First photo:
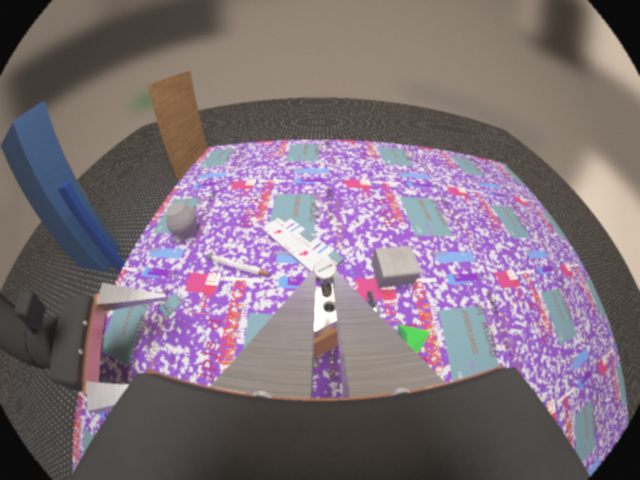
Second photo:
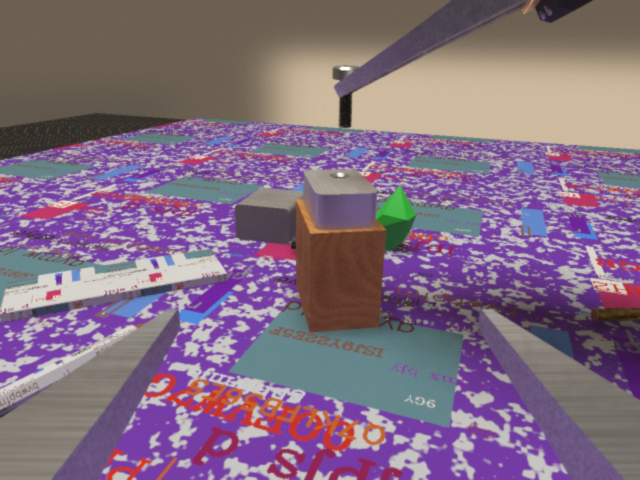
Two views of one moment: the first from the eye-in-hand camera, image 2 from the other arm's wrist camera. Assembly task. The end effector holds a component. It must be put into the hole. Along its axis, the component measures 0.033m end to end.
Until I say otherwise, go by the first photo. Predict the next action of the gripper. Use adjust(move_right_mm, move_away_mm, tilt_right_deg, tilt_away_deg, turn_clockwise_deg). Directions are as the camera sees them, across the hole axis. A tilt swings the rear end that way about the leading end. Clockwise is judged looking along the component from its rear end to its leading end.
adjust(2.8, 3.5, 3, 1, 0)
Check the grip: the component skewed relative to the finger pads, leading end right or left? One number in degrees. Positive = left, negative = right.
-3
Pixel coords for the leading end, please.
[326, 293]
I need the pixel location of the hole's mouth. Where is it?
[329, 306]
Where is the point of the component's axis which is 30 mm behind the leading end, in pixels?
[325, 271]
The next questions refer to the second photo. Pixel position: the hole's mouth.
[339, 175]
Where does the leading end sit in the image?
[345, 126]
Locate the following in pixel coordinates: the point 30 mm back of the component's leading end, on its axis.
[346, 72]
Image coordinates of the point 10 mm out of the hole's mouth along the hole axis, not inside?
[340, 159]
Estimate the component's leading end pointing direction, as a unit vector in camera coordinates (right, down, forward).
[0.00, 0.91, 0.42]
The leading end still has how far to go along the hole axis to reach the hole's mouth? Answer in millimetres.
30 mm
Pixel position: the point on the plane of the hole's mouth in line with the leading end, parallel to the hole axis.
[343, 177]
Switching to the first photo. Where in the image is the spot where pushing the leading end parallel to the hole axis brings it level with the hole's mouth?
[325, 310]
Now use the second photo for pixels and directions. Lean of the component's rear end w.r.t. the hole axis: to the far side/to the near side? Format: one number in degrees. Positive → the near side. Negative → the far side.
3
